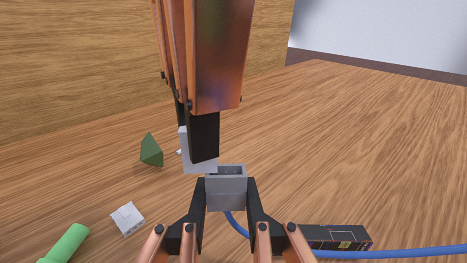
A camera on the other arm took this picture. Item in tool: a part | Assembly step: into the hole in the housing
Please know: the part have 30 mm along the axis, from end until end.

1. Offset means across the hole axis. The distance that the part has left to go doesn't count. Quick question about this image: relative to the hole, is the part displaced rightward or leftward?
It's displaced leftward.
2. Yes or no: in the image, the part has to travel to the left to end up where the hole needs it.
No
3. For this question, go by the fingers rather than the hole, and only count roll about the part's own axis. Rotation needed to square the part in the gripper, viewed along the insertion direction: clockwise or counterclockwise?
Counterclockwise
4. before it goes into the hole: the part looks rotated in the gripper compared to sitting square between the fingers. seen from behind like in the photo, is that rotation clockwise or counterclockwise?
clockwise
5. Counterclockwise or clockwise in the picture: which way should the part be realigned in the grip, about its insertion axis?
counterclockwise
